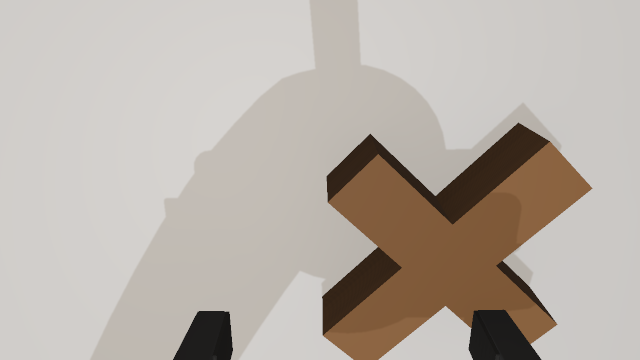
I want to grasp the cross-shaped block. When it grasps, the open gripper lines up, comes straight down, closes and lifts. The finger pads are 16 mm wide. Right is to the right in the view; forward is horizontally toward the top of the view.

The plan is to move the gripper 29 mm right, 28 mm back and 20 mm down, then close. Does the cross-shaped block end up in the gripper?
No
